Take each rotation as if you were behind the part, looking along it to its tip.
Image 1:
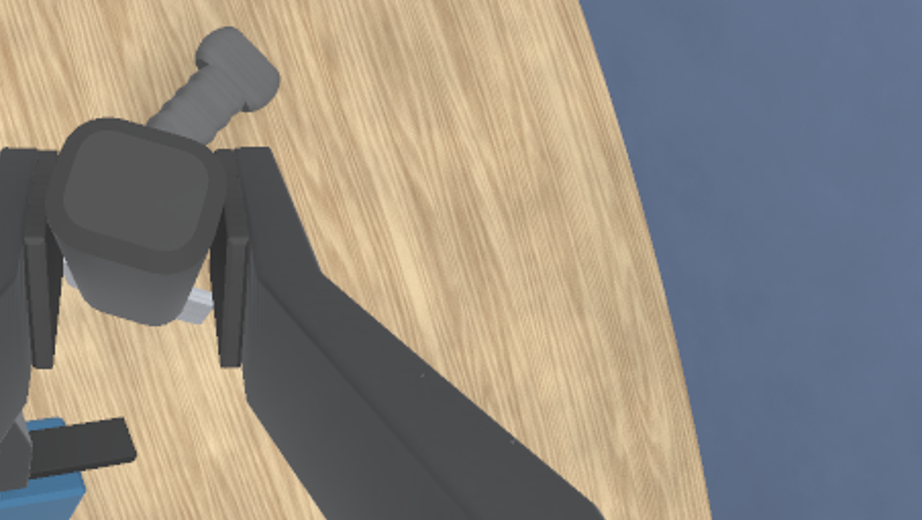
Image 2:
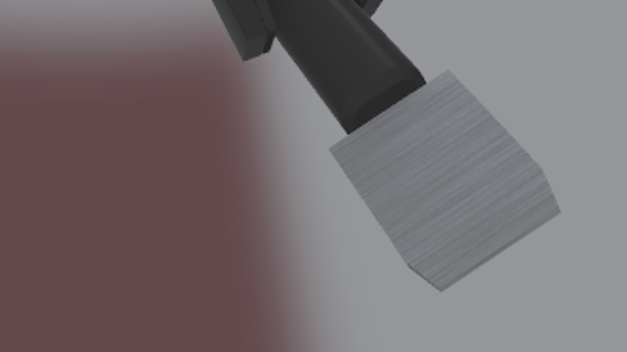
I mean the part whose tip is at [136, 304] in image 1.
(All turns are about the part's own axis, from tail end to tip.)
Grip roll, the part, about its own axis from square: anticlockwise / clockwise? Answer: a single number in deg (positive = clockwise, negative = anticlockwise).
16.9

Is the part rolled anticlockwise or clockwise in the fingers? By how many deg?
16.9 degrees clockwise
